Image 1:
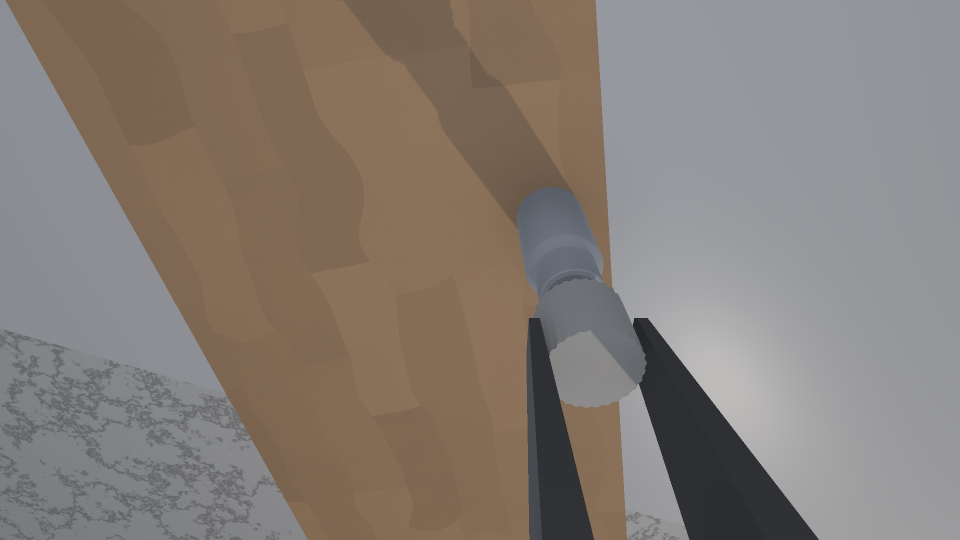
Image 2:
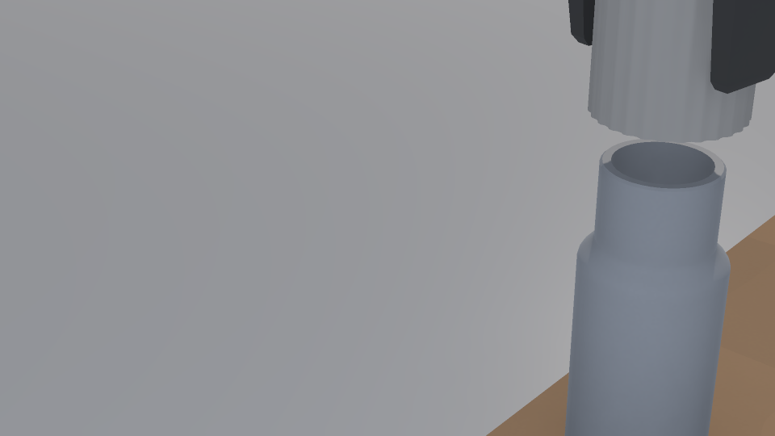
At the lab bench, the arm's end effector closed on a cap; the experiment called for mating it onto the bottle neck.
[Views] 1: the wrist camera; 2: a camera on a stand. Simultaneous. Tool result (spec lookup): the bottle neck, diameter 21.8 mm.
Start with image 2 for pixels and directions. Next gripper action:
It's lined up and straight, so push it straight on.
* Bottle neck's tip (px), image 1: (573, 298)
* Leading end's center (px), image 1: (578, 316)
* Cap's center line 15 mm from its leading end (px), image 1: (587, 347)
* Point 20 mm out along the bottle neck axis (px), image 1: (584, 336)
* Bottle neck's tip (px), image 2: (662, 162)
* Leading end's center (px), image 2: (668, 111)
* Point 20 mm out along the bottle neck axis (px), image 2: (673, 53)
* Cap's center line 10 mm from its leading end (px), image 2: (673, 55)
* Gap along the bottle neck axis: 9.6 mm
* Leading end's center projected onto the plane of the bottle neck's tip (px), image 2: (663, 162)
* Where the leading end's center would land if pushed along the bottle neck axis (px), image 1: (573, 299)
